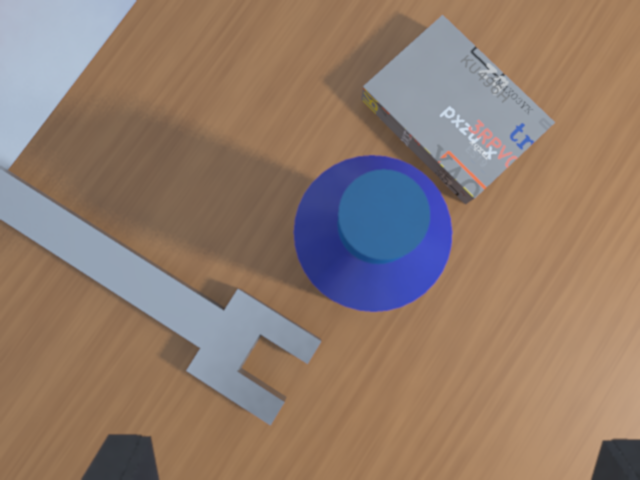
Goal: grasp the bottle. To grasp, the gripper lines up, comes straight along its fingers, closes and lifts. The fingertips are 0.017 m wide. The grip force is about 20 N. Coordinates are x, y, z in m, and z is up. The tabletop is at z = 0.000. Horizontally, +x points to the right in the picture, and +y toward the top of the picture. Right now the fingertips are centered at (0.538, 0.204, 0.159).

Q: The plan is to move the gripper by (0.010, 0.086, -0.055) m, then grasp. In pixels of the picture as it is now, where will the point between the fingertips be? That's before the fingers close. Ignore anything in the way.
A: (383, 167)

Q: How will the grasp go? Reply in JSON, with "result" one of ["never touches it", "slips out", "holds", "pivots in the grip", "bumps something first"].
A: {"result": "holds"}

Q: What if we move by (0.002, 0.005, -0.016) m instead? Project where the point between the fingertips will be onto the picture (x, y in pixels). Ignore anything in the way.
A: (375, 422)

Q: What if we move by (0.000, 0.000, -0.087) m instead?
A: (353, 391)

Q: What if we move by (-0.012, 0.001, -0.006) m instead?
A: (322, 449)

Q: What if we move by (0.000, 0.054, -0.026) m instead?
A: (362, 242)
